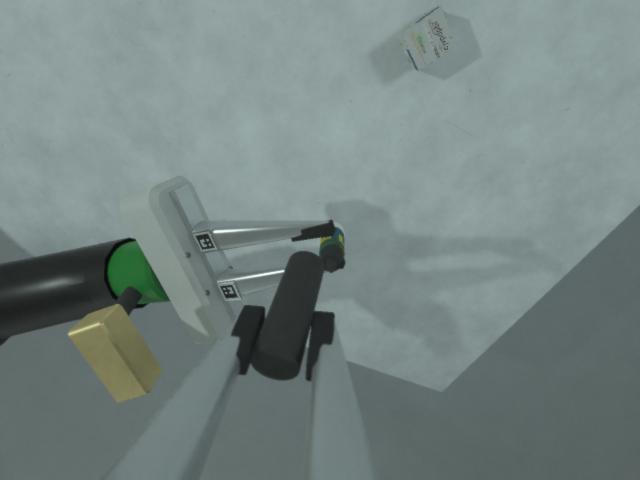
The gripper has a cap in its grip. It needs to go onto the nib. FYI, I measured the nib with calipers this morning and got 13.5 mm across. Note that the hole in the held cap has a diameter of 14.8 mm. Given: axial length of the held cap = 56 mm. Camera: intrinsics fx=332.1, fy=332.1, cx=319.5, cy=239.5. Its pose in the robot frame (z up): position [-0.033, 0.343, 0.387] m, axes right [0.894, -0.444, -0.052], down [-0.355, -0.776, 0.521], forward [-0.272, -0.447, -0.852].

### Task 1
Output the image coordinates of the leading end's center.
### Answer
(306, 265)
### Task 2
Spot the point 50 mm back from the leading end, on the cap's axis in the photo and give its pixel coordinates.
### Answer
(279, 352)
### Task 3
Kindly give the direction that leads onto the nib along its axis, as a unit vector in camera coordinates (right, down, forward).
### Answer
[0.05, -0.40, 0.92]
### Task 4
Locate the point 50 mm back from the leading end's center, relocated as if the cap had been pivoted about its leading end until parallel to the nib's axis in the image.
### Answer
(293, 332)
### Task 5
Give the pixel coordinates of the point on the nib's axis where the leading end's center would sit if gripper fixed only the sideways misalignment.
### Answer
(329, 298)
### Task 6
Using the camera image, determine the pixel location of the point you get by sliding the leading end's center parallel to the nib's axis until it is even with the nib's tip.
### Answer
(311, 240)
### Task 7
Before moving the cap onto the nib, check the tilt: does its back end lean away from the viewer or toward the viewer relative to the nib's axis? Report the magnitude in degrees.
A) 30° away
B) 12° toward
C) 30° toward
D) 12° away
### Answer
D
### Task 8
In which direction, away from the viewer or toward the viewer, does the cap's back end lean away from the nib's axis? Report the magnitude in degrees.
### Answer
Away, 12°
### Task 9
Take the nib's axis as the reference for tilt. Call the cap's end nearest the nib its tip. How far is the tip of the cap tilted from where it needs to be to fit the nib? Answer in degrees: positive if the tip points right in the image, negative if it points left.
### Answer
+5°
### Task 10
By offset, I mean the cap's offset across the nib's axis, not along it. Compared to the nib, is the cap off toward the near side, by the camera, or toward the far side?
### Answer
Toward the near side, 17 mm.
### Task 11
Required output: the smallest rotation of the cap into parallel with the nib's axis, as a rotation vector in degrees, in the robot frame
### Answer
[-8, 11, -1]
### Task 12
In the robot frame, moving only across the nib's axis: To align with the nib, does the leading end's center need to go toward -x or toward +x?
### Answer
+x
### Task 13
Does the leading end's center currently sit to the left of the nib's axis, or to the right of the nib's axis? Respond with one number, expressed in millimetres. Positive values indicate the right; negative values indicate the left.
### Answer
-13
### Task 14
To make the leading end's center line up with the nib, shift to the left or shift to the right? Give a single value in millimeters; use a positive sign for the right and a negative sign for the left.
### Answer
+13
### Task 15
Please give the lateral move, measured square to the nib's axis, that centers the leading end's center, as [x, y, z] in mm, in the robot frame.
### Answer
[2.4, -21.4, 2.6]
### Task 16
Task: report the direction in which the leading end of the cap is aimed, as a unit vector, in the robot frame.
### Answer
[0.14, 0.01, -0.99]
